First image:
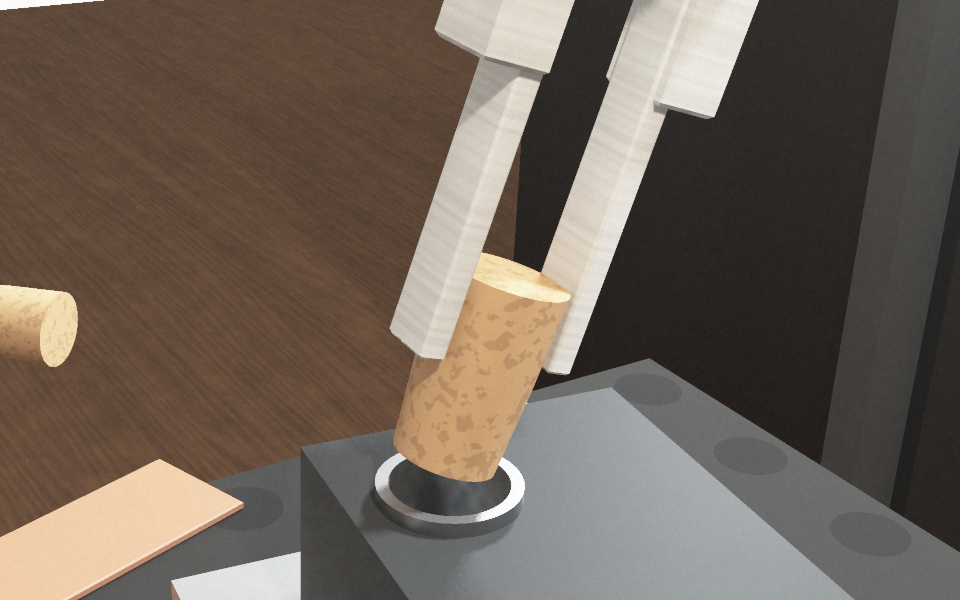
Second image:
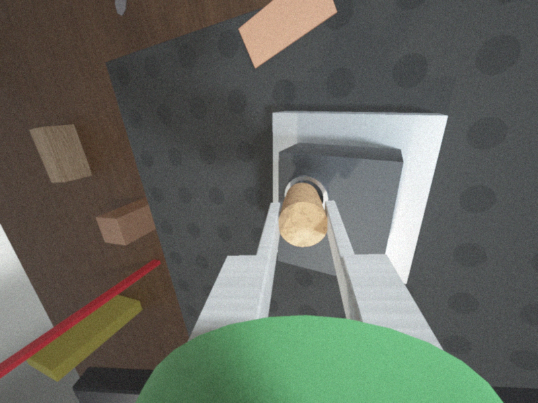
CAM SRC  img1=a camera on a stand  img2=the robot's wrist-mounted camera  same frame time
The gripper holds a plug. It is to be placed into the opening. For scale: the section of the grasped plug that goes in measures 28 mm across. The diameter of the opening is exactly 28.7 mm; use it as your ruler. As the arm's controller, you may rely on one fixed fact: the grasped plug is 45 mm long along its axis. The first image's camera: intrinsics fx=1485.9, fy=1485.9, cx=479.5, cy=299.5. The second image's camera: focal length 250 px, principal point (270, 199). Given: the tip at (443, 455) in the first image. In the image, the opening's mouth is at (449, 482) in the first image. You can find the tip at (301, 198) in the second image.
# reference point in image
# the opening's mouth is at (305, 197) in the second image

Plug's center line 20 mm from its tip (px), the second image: (302, 208)
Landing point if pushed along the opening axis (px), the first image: (442, 479)
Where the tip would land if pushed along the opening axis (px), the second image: (304, 195)
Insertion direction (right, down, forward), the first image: [-0.05, 0.91, 0.42]
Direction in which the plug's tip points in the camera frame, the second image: [0.10, -0.36, 0.93]
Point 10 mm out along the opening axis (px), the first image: (451, 444)
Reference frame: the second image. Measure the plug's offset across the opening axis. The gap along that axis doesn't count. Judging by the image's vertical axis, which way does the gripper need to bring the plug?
Down
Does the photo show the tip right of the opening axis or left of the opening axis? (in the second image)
Left
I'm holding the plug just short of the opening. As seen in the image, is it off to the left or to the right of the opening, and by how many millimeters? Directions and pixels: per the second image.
To the left, 1.1 mm
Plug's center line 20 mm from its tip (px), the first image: (471, 377)
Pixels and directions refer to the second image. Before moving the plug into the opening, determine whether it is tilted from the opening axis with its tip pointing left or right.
Left
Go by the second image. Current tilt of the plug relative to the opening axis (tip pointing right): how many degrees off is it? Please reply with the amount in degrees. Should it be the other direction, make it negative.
-18
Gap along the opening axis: 6.4 mm
